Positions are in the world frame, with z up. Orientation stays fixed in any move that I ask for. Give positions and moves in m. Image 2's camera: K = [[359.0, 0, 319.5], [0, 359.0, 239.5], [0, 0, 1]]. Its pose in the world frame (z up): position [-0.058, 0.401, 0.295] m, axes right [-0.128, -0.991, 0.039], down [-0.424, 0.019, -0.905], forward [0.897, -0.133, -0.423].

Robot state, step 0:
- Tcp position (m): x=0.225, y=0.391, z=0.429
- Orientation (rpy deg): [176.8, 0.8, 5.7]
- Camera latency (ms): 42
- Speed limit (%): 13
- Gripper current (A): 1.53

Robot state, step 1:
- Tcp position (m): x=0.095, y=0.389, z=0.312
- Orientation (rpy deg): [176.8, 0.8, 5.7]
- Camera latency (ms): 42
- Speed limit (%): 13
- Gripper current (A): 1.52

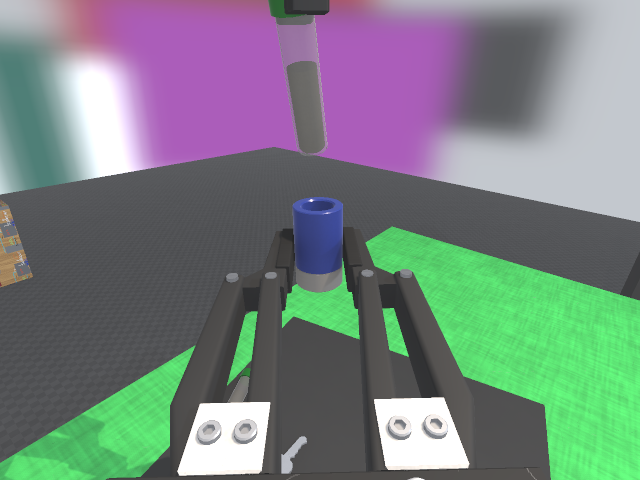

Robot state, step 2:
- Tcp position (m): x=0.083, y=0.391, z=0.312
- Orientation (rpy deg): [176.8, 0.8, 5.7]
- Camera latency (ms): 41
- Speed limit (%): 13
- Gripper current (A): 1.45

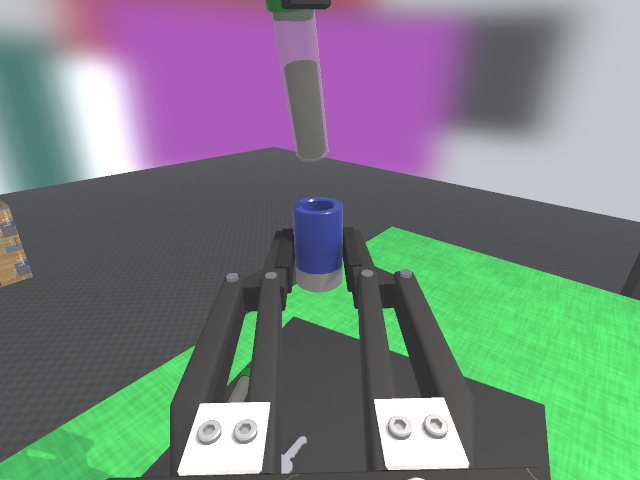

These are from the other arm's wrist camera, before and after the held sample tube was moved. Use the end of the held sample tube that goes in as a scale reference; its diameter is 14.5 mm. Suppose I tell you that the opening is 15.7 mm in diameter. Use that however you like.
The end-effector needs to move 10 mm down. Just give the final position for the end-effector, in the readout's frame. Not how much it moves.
x=0.083, y=0.391, z=0.302
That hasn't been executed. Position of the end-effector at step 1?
x=0.095, y=0.389, z=0.312
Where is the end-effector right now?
x=0.083, y=0.391, z=0.312
